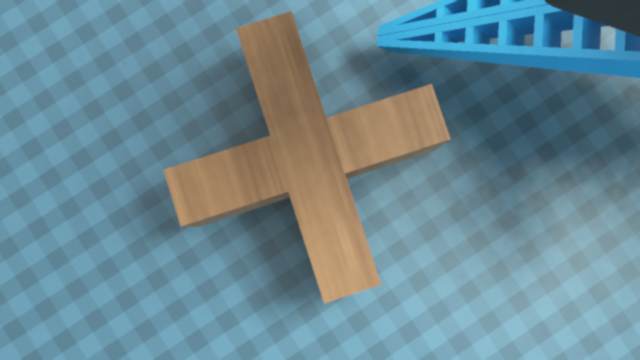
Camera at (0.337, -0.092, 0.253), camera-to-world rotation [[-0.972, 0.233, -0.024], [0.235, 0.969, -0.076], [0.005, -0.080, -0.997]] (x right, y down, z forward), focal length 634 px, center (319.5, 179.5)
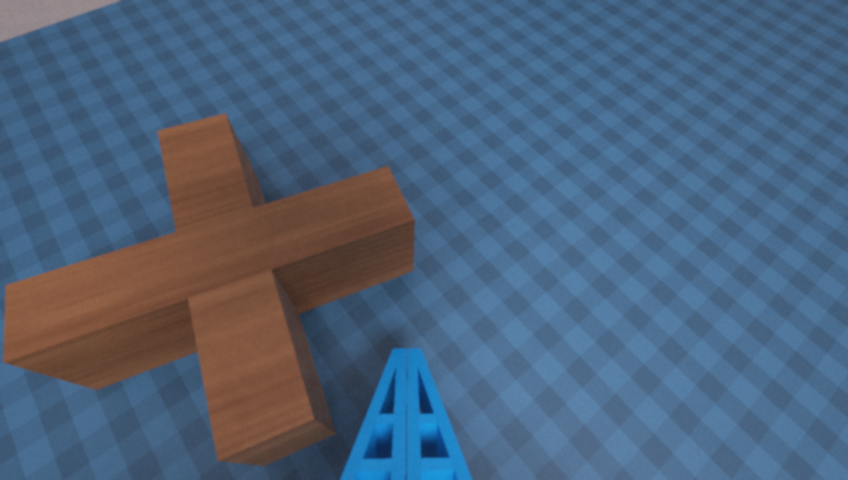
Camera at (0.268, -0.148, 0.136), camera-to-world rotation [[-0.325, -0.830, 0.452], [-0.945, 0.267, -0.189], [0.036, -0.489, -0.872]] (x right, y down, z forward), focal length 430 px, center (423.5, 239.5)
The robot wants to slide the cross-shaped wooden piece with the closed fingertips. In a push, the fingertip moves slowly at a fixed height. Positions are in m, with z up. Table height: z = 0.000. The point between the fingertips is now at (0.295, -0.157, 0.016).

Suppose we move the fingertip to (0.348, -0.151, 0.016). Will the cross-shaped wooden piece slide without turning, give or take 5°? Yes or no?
No

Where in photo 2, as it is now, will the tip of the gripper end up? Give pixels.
(338, 211)

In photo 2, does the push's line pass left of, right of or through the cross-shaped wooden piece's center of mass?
Right of it

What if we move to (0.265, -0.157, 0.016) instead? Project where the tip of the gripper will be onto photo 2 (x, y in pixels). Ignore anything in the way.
(444, 477)

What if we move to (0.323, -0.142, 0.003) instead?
(334, 302)

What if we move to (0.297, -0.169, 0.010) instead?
(443, 347)

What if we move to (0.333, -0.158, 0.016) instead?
(372, 244)
